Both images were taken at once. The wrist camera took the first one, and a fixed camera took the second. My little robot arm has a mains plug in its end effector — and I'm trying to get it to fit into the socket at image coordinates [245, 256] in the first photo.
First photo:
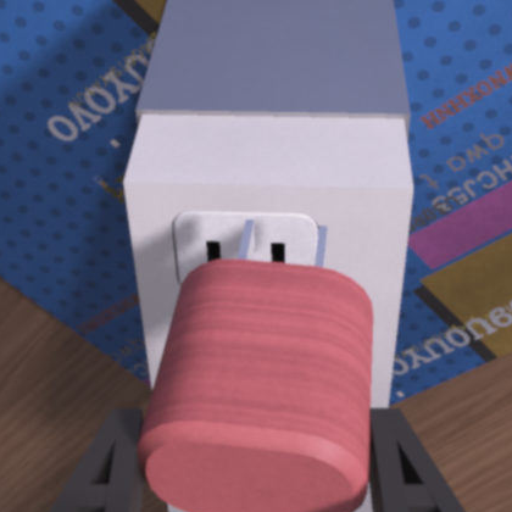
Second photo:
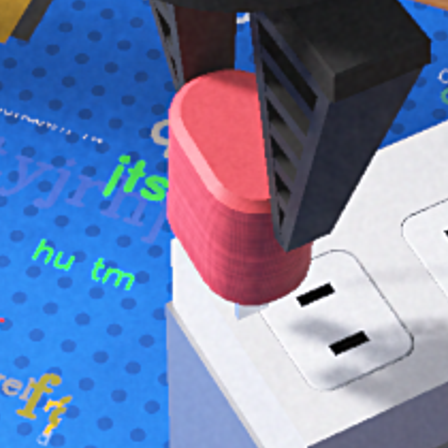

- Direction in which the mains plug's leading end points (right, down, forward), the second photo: [-0.01, 0.58, 0.82]
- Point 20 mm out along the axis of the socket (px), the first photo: (238,333)
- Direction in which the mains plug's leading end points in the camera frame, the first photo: [0.15, -0.59, 0.79]
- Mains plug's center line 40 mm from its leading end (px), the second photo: (243,164)
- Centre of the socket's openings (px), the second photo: (332,318)
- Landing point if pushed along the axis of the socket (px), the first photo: (288,192)
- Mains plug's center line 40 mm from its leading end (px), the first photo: (257,427)
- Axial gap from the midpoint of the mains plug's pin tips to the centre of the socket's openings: 11.5 mm
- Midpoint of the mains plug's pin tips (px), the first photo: (286,234)
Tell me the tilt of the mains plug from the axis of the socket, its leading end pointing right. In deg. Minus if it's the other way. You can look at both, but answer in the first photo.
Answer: 4
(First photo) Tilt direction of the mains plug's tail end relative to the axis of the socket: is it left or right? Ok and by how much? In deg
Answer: Left, 4 deg
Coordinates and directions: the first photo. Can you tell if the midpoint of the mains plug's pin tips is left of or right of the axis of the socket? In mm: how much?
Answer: Right, 7.2 mm
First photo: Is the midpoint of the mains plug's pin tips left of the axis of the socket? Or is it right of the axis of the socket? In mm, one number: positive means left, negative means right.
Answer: -7.2
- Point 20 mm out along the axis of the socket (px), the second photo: (335,256)
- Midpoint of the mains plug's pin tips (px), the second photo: (235,286)
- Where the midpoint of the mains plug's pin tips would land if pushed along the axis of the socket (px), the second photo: (235,321)
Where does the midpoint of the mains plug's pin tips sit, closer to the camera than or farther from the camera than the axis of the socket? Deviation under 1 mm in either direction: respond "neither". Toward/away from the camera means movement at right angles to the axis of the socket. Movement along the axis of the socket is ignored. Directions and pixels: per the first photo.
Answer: Closer
